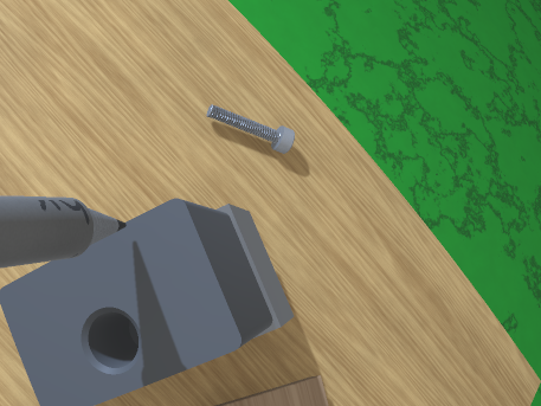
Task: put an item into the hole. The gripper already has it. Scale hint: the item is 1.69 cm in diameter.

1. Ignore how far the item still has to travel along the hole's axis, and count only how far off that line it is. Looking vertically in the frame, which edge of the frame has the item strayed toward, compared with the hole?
The top edge

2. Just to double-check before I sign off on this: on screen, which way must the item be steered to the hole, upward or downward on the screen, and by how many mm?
Downward, 38 mm

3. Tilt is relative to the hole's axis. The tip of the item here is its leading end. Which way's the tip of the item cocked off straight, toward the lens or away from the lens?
Toward

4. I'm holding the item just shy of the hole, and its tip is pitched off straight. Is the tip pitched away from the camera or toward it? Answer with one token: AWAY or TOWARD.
TOWARD

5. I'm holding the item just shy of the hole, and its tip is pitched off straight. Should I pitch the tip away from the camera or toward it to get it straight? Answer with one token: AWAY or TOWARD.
AWAY

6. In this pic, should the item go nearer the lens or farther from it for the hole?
Farther

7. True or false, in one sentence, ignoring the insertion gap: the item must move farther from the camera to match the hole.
True, it must move farther from the camera.

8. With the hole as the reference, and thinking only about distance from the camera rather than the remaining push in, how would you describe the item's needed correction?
Further from the camera

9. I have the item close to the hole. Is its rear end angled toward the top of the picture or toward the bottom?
Bottom

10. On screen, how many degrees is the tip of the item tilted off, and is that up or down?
3.6°, up

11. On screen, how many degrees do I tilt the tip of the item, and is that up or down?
3.6°, down
